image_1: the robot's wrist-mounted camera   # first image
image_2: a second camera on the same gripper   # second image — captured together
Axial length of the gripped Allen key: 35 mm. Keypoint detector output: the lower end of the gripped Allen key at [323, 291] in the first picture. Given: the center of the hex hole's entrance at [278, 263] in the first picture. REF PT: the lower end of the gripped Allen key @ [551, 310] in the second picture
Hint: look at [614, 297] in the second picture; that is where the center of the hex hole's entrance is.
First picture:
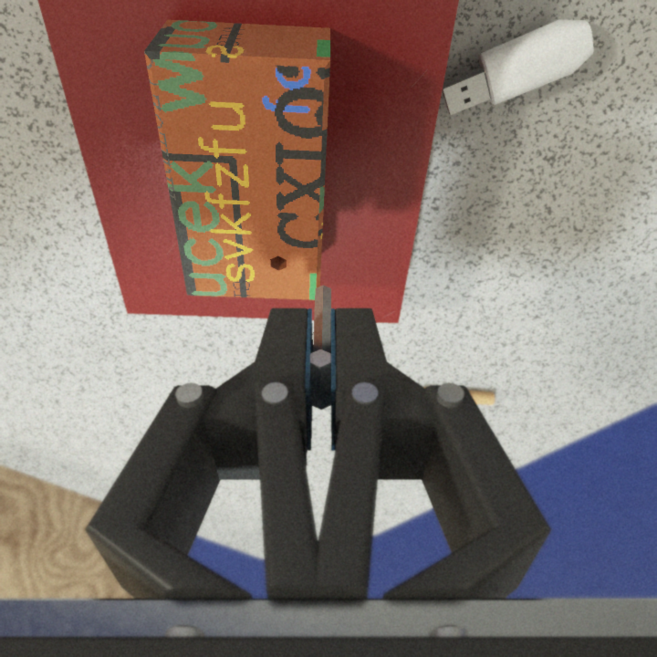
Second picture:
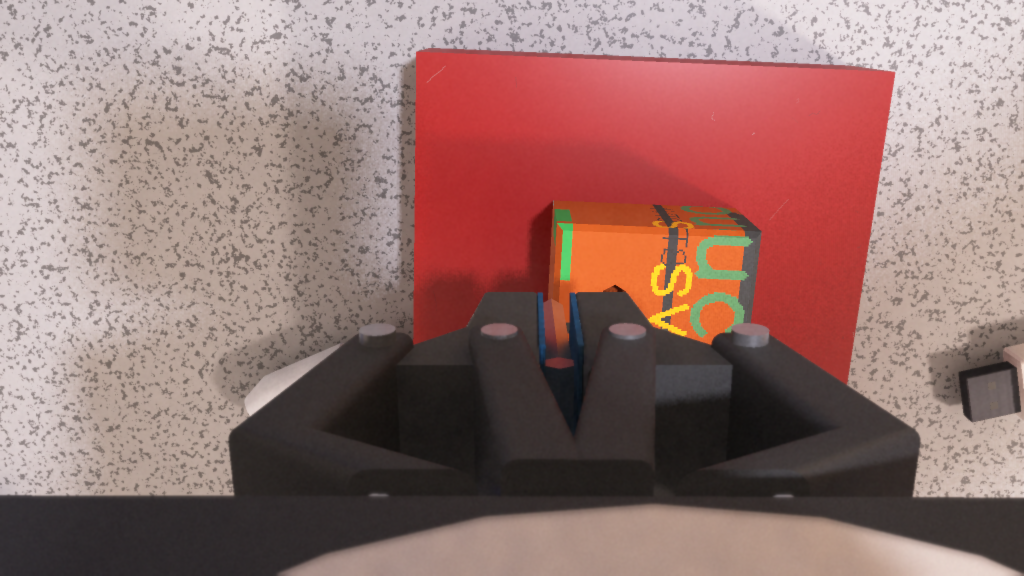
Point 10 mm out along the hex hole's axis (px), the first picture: [275, 287]
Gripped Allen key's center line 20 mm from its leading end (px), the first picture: [322, 349]
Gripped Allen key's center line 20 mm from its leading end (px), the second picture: [555, 348]
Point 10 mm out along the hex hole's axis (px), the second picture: [619, 314]
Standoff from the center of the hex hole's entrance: 10.5 mm
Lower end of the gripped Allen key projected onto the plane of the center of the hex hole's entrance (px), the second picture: [549, 293]
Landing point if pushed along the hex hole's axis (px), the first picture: [323, 265]

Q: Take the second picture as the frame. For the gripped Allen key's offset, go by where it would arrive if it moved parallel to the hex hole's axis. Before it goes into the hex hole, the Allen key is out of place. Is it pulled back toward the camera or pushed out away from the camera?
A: Pulled back

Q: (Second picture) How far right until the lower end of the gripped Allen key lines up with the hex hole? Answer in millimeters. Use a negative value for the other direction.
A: +11.6

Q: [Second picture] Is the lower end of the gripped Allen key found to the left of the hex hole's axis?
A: Yes

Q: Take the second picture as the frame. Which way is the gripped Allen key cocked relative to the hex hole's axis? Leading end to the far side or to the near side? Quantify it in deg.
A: 1° to the far side
